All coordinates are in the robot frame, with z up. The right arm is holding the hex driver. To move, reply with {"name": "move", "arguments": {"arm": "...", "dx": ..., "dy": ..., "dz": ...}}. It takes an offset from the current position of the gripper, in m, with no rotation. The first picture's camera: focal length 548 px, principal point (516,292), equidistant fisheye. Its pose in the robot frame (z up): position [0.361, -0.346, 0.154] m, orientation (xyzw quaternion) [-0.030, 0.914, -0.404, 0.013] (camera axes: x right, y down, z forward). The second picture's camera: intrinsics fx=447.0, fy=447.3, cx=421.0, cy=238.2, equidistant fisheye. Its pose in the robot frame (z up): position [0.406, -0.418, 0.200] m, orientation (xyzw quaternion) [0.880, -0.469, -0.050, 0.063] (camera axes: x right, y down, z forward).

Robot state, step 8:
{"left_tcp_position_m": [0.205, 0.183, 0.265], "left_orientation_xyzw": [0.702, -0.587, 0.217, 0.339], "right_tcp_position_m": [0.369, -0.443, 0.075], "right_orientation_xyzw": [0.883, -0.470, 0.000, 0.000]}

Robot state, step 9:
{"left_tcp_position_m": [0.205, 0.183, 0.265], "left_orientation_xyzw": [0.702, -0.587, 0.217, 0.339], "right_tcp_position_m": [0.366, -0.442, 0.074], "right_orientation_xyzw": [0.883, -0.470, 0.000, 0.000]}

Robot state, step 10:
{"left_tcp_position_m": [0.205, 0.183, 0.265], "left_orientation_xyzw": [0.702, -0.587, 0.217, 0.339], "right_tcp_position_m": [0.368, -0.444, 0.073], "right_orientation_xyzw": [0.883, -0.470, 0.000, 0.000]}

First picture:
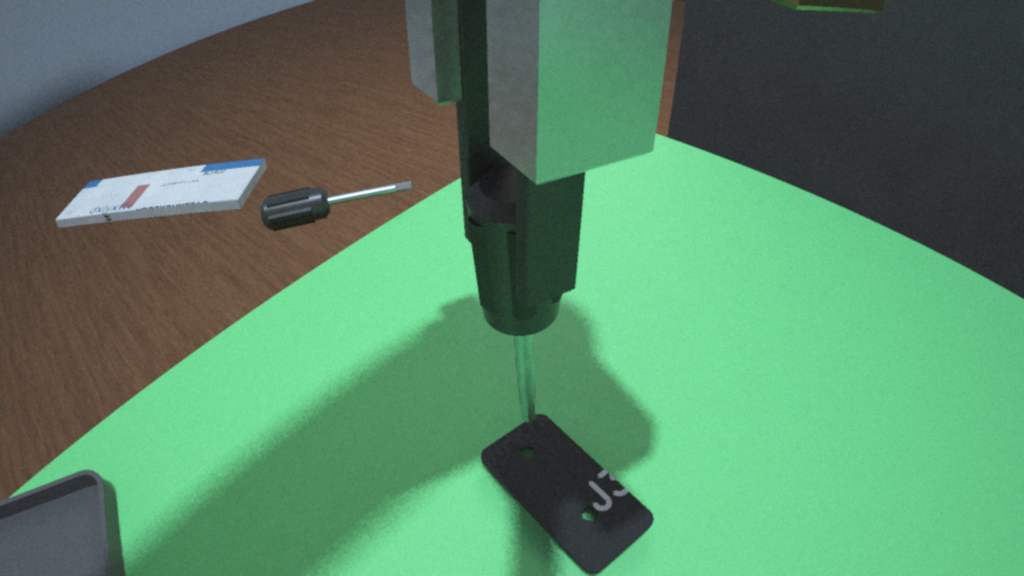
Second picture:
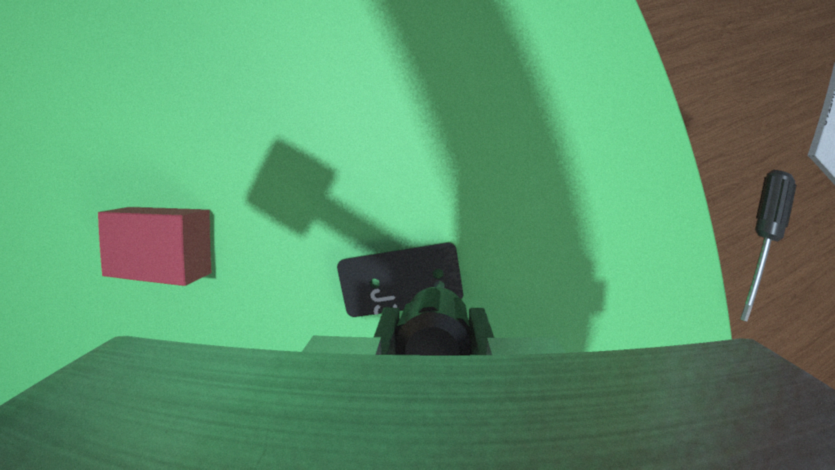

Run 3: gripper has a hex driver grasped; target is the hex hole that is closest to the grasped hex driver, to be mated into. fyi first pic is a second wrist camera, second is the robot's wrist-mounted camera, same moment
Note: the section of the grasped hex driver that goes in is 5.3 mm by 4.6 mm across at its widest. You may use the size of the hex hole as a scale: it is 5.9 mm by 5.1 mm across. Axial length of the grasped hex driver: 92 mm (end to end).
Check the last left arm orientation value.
[0.702, -0.587, 0.217, 0.339]
